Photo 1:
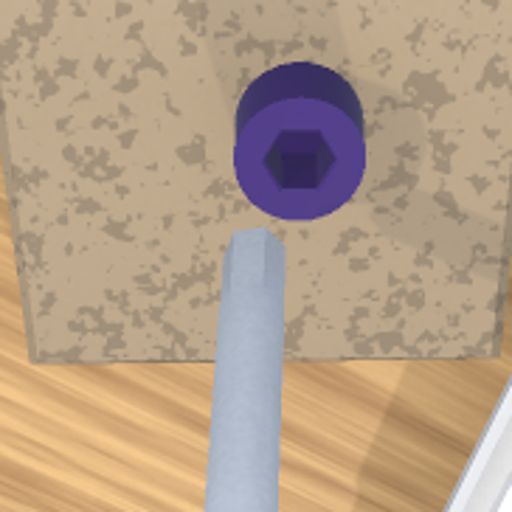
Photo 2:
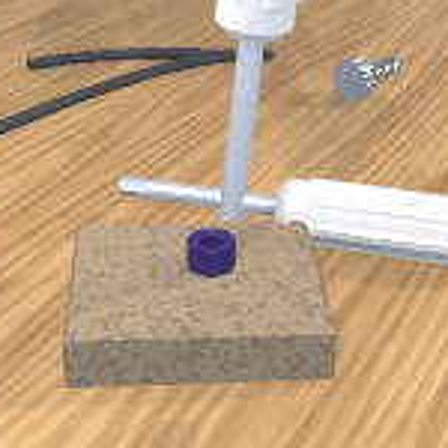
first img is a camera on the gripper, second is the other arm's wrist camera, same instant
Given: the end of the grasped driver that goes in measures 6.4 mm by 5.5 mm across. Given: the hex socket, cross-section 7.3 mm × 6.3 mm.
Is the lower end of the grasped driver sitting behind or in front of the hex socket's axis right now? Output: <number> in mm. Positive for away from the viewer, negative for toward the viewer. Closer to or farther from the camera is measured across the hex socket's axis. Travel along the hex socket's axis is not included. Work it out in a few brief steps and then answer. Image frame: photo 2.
Photo 2: leading end at (229, 218), hex socket at (211, 240)
Photo 1: leading end at (254, 250), hex socket at (299, 161)
Let g be the gap along the axis, d the offset away from photo 2's camera, and s the offset to the right in photo 2
s ≈ 4.8 mm
In photo 2 it looks 6.0 mm out along the axis: 0.86 g + 0.51 d - 0.01 s = 6.0
In photo 1 it looks -4.7 mm across the axis (right is positive): 0.99 d - 0.1 s = -4.7
Solving: g = 9.6 mm, d = -4.3 mm
So: -4.3
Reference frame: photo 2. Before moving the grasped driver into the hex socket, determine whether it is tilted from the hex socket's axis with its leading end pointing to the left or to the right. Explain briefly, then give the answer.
Leading end at (229, 218)
50 mm back along its center line: (251, 44)
If it were straight, that would be at (235, 41)
The difference has a component of 15.7 px to the right
At about 4.06 px/mm, that's 15.7 / 4.06 = 3.9 mm
Its rear end leans asin(3.9 / 50) = 4° that way, so its leading end points to the left
So: Left
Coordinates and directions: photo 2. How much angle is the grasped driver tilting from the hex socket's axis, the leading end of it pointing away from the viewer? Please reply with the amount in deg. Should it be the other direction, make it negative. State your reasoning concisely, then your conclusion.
Leading end at (229, 218)
50 mm back along its center line: (251, 44)
If it were straight, that would be at (235, 41)
The difference has a component of 1.2 px toward the viewer
At about 1.38 px/mm, that's 1.2 / 1.38 = 0.9 mm
Its rear end leans asin(0.9 / 50) = 1° that way, so its leading end points away from the viewer
So: +1
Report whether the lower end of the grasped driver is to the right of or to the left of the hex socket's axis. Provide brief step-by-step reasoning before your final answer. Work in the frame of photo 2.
Leading end at (229, 218), hex socket at (211, 240)
Gap along the axis ≈ 9.5 mm
Pushed straight in, it lands at (228, 248)
Its miss has a component of 17.4 px to the right
Scale that way ≈ 3.66 px/mm
Offset = 17.4 / 3.66 = 4.8 mm
So: Right
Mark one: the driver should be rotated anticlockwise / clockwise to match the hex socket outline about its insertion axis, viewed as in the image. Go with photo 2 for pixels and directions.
clockwise
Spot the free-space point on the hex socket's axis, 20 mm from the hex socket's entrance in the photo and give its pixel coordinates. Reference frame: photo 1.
(301, 267)
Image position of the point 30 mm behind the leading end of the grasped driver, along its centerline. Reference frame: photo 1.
(244, 452)
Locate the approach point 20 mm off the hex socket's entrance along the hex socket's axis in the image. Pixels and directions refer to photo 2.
(213, 175)
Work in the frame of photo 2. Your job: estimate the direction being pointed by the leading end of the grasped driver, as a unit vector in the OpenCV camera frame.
[-0.12, 0.89, 0.43]
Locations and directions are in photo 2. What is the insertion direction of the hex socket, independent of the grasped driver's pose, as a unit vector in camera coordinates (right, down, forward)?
[-0.05, 0.91, 0.42]
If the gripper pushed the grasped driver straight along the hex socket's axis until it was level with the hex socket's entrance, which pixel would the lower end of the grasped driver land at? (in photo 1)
(255, 201)
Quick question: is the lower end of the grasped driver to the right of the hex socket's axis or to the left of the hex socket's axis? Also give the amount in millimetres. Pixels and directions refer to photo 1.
Left, 4.6 mm
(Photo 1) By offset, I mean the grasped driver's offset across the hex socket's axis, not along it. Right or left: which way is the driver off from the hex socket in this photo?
It's off to the left.
